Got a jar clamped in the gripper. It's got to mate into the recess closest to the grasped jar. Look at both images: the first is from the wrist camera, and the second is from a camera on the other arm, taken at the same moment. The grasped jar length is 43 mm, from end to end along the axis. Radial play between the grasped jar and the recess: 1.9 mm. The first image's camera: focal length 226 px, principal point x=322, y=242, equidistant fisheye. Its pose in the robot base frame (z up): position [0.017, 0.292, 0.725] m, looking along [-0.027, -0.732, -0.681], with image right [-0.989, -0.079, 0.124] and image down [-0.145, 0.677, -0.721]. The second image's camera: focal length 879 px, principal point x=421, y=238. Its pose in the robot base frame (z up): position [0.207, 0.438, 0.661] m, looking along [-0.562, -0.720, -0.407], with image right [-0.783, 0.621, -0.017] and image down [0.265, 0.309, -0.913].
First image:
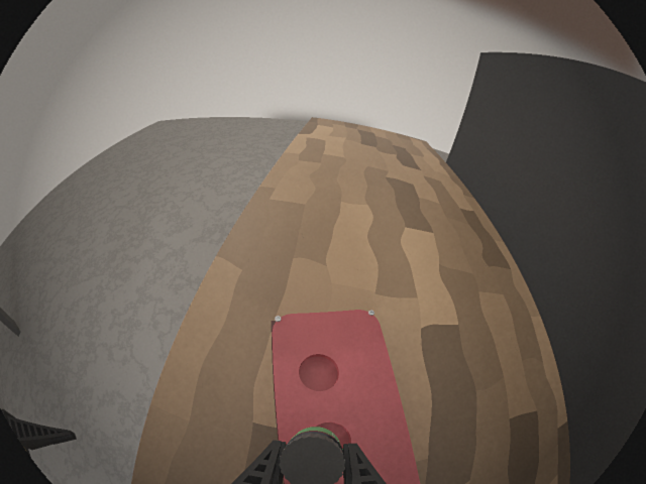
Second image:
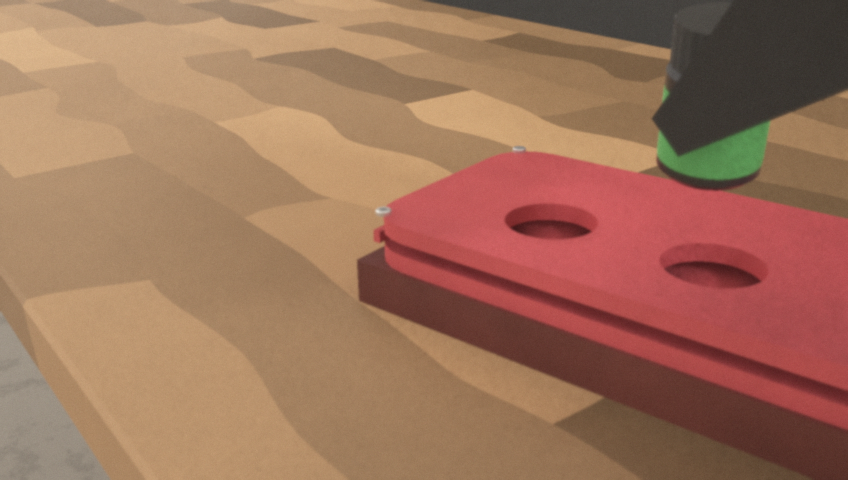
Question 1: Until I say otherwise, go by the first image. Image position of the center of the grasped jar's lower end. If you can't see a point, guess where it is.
x=315, y=447
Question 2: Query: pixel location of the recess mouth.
x=329, y=441
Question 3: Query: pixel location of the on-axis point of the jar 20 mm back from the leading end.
x=314, y=454
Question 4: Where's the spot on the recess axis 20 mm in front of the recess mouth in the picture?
x=334, y=443
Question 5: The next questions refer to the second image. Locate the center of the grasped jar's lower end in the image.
x=707, y=169
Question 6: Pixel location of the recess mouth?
x=713, y=264
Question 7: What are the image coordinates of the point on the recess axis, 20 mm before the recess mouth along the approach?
x=721, y=203
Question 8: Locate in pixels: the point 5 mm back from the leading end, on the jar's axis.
x=709, y=153
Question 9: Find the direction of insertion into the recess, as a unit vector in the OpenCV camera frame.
[0.02, 0.91, 0.41]
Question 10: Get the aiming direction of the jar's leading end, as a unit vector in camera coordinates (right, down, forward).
[0.05, 0.84, 0.54]
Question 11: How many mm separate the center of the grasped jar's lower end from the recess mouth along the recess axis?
34.5 mm
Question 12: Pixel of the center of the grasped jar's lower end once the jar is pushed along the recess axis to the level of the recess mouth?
x=693, y=279
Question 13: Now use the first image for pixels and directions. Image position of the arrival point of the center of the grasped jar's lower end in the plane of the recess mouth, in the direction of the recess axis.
x=311, y=443
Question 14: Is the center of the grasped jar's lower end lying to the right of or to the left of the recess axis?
Left
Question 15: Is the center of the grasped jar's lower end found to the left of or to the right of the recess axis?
Left
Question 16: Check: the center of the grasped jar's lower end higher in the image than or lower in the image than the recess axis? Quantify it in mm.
1.2 mm lower
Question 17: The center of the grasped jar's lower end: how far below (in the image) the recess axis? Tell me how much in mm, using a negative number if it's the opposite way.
1.2
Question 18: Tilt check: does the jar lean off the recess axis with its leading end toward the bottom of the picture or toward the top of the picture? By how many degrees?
5.4° up
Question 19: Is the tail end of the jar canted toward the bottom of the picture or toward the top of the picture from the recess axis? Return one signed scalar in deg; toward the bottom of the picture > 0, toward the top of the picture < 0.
5.4
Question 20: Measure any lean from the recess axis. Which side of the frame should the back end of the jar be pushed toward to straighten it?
Right
